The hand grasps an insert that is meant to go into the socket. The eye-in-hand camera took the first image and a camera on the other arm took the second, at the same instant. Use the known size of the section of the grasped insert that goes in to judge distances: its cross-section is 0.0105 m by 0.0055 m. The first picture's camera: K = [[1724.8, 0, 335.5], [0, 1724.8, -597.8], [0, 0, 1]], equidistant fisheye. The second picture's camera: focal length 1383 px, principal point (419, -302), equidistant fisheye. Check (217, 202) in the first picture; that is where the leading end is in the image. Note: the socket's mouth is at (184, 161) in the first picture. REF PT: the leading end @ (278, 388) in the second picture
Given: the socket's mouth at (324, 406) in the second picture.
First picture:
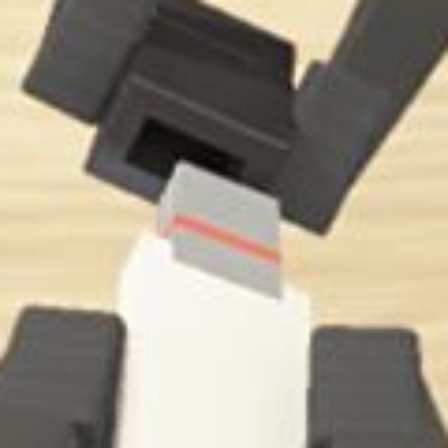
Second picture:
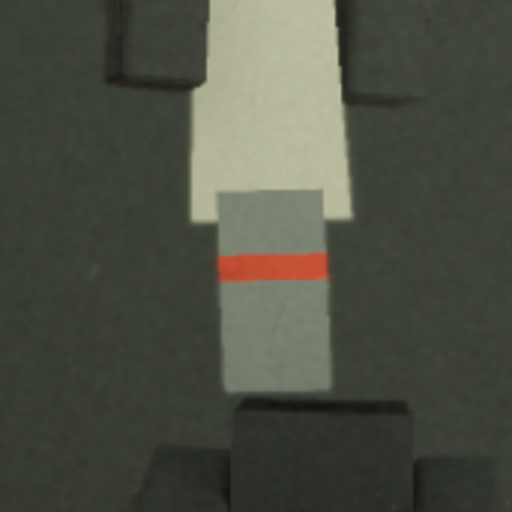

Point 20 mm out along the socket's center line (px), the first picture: (165, 253)
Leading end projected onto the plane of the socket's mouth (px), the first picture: (218, 195)

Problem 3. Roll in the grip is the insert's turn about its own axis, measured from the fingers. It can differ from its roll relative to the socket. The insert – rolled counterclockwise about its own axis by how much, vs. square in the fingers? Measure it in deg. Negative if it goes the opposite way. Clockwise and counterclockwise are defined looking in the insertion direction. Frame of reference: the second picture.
-22

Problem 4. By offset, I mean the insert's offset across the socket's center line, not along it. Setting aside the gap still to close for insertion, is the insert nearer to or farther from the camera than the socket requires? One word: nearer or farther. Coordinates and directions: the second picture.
farther

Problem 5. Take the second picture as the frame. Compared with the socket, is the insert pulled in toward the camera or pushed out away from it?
Pushed out
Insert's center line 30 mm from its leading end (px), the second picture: (268, 96)

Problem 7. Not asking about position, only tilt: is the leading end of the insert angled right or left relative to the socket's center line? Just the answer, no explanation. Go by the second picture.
Right

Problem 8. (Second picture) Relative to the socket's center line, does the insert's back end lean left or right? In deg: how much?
Left, 3°
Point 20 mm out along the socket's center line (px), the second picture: (327, 208)

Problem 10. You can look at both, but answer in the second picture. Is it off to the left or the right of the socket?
left

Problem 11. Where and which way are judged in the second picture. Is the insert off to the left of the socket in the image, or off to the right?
It's off to the left.

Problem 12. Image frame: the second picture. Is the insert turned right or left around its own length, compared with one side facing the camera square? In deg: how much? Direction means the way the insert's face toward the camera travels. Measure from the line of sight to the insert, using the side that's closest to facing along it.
Left, 2°
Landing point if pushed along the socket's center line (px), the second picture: (278, 402)
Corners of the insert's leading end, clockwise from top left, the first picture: (181, 161), (275, 199), (253, 241), (159, 204)

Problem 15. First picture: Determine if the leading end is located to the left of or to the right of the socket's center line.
Right

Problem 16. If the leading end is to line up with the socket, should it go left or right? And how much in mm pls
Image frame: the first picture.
Left, 3.9 mm
